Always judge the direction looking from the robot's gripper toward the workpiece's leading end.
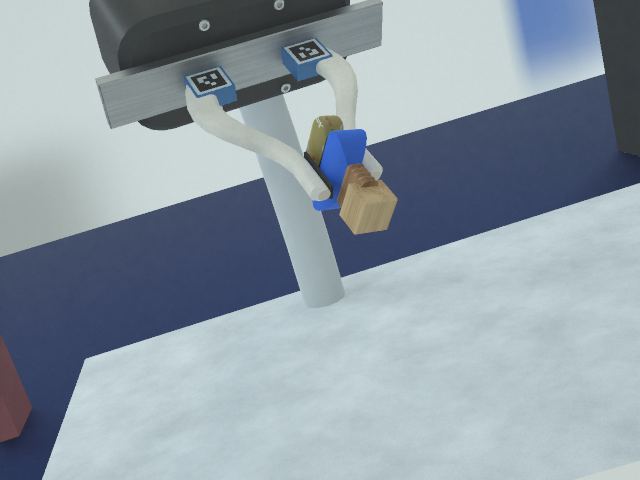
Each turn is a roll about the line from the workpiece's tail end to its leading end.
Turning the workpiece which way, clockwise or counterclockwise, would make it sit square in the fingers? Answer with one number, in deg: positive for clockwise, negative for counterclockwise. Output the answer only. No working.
16
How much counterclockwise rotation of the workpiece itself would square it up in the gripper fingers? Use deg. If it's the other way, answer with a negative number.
-16
